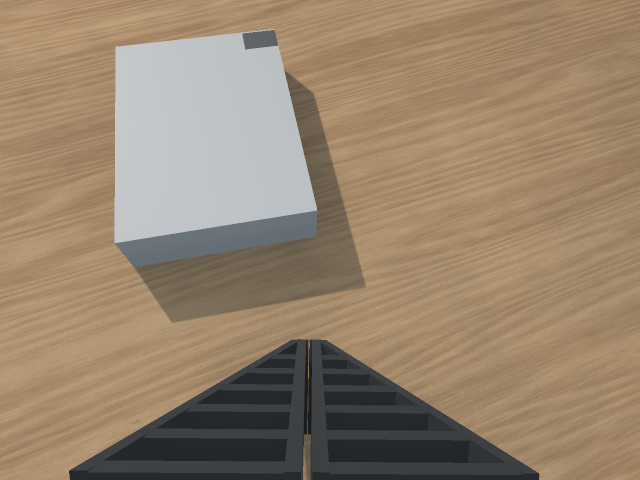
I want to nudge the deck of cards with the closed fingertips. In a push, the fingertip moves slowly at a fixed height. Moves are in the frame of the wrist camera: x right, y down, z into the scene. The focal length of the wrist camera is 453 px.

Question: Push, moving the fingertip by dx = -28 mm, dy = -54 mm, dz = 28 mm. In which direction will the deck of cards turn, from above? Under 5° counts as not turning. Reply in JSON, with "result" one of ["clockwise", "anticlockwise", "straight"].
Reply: {"result": "straight"}
